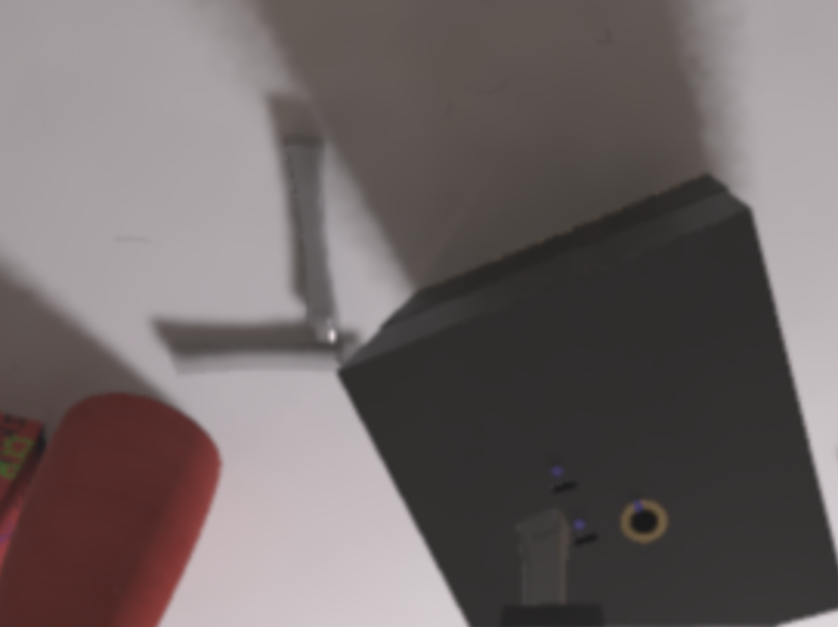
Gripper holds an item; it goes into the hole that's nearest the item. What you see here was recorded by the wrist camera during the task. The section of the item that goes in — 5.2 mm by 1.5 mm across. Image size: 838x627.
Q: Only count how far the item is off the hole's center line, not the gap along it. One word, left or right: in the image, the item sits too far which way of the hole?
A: left
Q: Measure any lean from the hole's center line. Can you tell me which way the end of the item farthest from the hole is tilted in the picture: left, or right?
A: Right
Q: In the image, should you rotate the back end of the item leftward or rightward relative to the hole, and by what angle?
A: Leftward, 4.8°
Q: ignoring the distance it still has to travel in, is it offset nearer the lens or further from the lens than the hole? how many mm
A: further from the lens, 2.1 mm
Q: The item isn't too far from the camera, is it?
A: Yes, it is.
